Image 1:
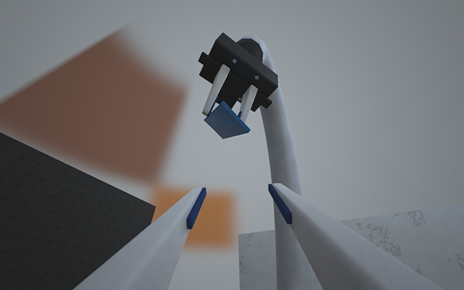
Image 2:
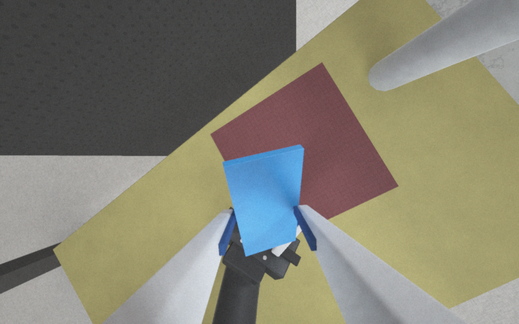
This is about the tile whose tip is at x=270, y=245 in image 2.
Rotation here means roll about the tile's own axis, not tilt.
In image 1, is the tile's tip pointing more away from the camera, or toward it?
toward
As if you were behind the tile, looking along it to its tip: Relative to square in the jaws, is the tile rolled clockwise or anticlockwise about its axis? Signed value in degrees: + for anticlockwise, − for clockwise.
15
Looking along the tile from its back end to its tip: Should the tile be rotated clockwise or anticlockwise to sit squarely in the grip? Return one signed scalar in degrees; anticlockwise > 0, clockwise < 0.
-15
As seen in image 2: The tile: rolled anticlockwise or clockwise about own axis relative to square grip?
anticlockwise
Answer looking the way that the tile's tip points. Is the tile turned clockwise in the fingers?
no
